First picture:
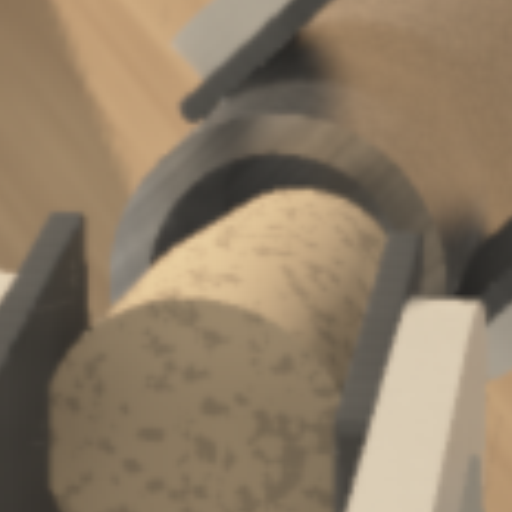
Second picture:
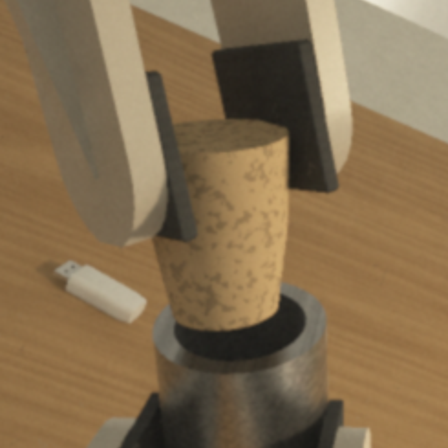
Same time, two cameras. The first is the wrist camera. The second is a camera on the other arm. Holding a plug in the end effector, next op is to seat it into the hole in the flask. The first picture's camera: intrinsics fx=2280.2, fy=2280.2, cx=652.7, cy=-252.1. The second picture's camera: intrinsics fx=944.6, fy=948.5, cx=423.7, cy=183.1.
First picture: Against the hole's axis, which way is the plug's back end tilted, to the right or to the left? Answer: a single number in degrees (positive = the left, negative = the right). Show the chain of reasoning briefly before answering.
Leading end at [305, 287]
20 mm back along its center line: [213, 427]
If it were straight, that would be at [241, 386]
The difference has a component of 29.3 px to the left
At about 17.5 px/mm, that's 29.3 / 17.5 = 1.7 mm
Its back end leans asin(1.7 / 20) = 5° that way, so its leading end points to the right
So: +5
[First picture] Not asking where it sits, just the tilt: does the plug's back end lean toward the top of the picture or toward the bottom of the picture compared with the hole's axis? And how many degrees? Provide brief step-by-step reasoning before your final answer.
Leading end at [305, 287]
20 mm back along its center line: [213, 427]
If it were straight, that would be at [241, 386]
The difference has a component of 42.6 px toward the bottom of the picture
At about 17.36 px/mm, that's 42.6 / 17.36 = 2.5 mm
Its back end leans asin(2.5 / 20) = 7° that way, so its leading end points toward the top of the picture
So: 7° down
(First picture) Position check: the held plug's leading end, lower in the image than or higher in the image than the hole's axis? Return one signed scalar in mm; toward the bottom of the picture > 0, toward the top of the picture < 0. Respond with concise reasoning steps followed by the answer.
Leading end at [305, 287], hole at [277, 281]
Gap along the axis ≈ 3.8 mm
Pushed straight in, it lands at [316, 271]
Its miss has a component of 10.4 px toward the top of the picture
Scale that way ≈ 14.72 px/mm
Offset = 10.4 / 14.72 = 0.7 mm
So: -0.7
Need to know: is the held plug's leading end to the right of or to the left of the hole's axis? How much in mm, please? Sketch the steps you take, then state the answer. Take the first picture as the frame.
Leading end at [305, 287], hole at [277, 281]
Gap along the axis ≈ 3.8 mm
Pushed straight in, it lands at [316, 271]
Its miss has a component of 38.8 px to the right
Scale that way ≈ 14.81 px/mm
Offset = 38.8 / 14.81 = 2.6 mm
So: 2.6 mm right
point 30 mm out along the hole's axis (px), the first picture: [169, 436]
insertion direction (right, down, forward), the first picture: [0.03, -0.05, 1.00]
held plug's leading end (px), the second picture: [225, 307]
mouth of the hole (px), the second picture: [240, 322]
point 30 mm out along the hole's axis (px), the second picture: [226, 109]
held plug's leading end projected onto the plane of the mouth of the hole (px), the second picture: [227, 332]
